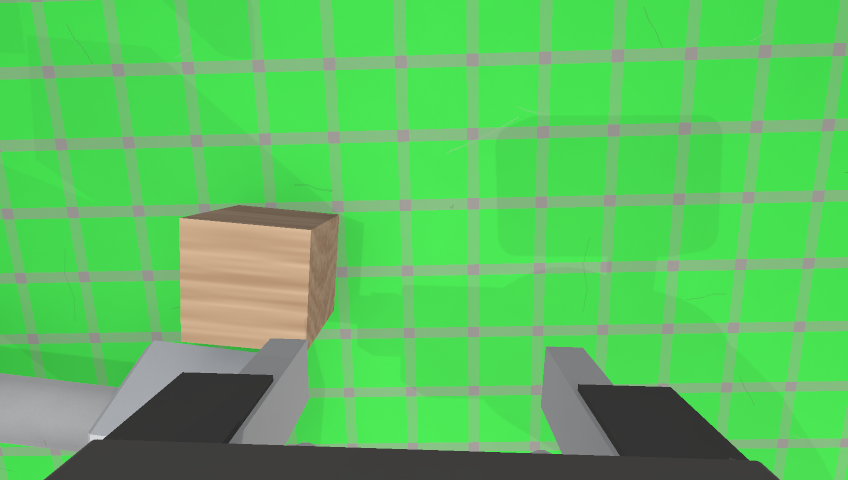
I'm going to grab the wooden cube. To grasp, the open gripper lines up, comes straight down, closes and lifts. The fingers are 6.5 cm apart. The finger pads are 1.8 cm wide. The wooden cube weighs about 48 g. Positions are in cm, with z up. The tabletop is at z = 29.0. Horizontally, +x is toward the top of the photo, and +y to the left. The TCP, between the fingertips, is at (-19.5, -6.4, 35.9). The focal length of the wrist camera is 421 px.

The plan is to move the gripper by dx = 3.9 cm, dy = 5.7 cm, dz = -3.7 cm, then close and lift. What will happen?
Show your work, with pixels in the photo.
Open fingertips: (172, 212) and (356, 217)
Their height above the table: 3.2 cm
Way in: clear.
The fingers overlap it by 1.1 cm from their tips.
Width at the pads: 4.3 cm
Once gripped, the pads press on it head-on.
Weight: about 48 g
Center of mass: (268, 271), 2.0 cm horizontally from the middle of where it's gripped
The pads can hold that.
Answer: It's held firmly, and lifts cleanly.

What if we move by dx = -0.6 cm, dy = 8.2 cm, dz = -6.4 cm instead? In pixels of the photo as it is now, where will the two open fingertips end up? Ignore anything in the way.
(164, 307) and (313, 311)

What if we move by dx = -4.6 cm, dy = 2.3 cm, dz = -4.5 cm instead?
(290, 419) and (450, 424)

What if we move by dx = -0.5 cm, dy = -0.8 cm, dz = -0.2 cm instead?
(340, 380) and (566, 387)

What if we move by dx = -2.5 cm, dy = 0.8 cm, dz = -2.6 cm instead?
(312, 397) and (496, 403)

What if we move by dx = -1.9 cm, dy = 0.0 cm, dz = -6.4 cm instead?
(353, 338) and (501, 342)

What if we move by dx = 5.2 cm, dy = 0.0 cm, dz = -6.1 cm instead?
(346, 173) and (508, 177)
